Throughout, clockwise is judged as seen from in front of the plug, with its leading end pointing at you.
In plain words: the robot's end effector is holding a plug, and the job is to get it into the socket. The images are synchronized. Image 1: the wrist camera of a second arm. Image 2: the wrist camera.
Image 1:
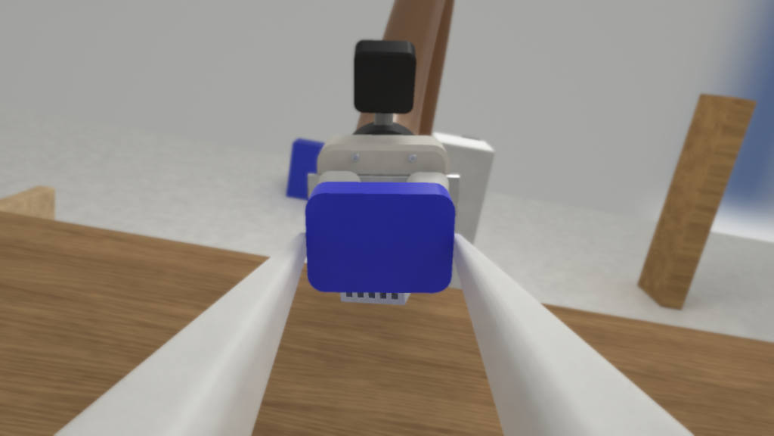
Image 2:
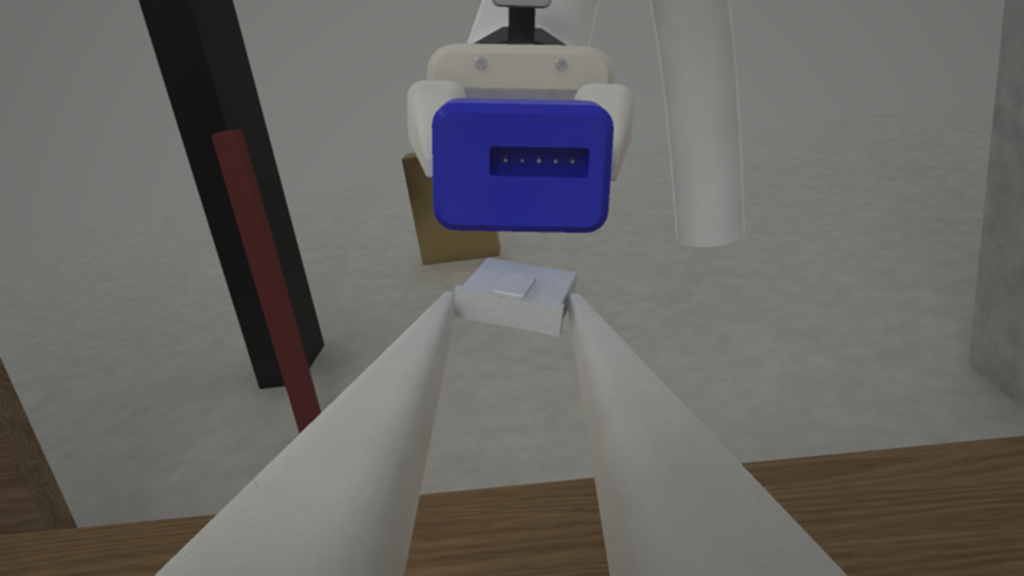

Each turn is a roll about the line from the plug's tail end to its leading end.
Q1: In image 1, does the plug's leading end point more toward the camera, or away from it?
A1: Toward
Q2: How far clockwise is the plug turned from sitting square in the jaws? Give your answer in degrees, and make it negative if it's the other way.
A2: -4
